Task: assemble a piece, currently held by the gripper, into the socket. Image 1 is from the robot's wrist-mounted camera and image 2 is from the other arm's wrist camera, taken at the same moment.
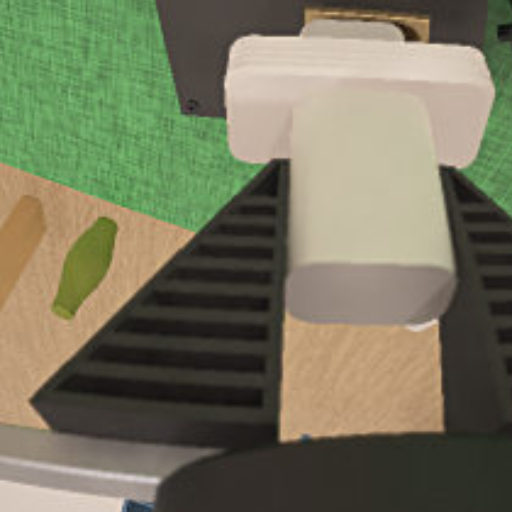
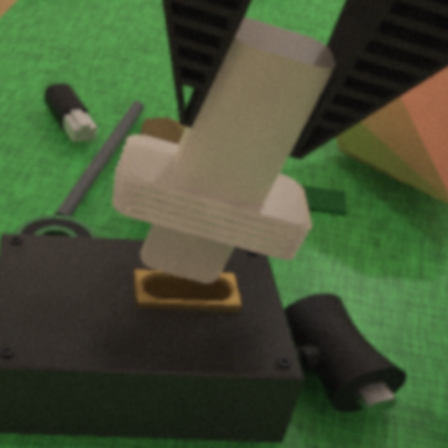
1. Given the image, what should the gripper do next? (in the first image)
Tilt the piece's back end 12° to the left, pivoting on its tip. Turn it 6° anticlockwise, as seen from its back end. Move the piece 4 mm to the right and 3 mm further from the camera. Then push it straight in.
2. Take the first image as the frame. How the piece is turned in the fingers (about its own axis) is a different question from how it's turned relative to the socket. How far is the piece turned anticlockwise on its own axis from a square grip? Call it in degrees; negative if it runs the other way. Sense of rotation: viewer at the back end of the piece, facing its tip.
0
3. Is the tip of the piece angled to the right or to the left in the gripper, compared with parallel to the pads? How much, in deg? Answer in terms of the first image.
0°
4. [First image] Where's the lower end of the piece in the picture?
[351, 35]
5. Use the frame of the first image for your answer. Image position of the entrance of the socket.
[366, 40]
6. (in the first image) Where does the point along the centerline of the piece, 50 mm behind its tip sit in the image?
[362, 172]
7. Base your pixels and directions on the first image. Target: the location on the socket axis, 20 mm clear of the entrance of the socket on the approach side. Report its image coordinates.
[354, 84]
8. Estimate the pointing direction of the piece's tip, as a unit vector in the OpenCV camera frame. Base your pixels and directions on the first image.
[0.03, -0.73, 0.68]
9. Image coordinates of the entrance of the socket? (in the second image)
[187, 286]
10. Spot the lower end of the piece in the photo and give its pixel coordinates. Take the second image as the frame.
[178, 267]
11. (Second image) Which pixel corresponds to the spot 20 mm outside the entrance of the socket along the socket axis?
[197, 237]
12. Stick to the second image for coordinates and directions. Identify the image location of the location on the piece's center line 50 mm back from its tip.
[238, 137]
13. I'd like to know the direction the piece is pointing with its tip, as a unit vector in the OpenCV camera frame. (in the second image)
[-0.26, 0.72, 0.65]
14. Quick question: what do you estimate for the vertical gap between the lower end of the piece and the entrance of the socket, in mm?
4 mm
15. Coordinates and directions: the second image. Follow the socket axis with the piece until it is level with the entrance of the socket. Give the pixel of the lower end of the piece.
[176, 277]
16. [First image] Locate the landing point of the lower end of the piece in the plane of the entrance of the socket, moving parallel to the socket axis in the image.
[354, 26]
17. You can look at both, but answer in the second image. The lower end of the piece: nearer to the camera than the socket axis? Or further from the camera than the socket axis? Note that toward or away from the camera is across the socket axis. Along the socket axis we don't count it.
further
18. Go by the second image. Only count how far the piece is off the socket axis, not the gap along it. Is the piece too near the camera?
No
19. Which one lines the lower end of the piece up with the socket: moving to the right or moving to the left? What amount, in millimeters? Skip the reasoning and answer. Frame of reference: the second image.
right, 4 mm
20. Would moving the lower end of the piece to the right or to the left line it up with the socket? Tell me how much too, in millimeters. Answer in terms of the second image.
right, 4 mm
